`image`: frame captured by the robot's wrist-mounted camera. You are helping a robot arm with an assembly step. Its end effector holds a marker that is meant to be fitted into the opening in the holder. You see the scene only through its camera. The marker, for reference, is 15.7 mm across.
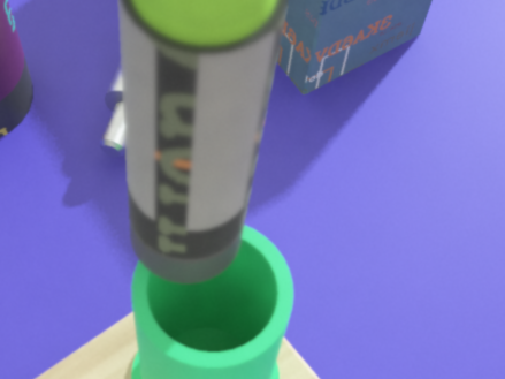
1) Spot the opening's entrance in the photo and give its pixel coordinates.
[212, 290]
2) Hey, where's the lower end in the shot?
[185, 235]
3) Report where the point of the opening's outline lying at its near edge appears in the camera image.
[210, 352]
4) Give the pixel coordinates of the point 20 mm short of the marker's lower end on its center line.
[191, 160]
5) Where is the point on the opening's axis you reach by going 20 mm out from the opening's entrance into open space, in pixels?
[217, 224]
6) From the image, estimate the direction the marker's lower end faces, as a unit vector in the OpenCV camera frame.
[-0.08, 0.42, 0.91]
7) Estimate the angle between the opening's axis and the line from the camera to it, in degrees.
23
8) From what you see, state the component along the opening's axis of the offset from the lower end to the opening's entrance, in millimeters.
2.2
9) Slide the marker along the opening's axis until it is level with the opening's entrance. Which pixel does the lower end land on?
[185, 242]
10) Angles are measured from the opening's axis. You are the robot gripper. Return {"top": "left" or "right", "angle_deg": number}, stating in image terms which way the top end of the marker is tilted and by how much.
{"top": "right", "angle_deg": 2}
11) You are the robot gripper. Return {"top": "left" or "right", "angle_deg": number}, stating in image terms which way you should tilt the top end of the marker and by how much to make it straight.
{"top": "left", "angle_deg": 2}
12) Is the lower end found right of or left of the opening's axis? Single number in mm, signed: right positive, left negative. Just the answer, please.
-4.1
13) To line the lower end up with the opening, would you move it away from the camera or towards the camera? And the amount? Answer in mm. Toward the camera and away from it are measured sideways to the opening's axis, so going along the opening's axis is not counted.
7.3 mm towards
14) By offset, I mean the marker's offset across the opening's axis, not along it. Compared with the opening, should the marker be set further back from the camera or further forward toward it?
Further forward
